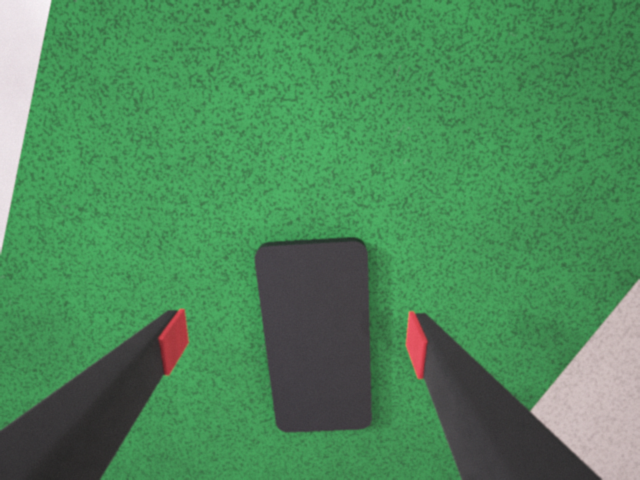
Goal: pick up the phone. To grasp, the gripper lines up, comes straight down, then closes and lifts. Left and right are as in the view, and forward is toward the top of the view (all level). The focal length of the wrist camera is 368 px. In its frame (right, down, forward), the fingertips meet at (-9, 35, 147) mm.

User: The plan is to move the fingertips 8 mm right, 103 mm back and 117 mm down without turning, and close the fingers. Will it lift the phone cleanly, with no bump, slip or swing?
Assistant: Yes

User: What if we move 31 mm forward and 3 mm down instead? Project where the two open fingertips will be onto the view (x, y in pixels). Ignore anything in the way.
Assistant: (180, 250) and (412, 252)

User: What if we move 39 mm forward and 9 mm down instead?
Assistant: (184, 225) and (410, 227)

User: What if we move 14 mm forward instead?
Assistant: (182, 293) and (409, 295)

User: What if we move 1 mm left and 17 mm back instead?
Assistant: (189, 360) and (402, 363)
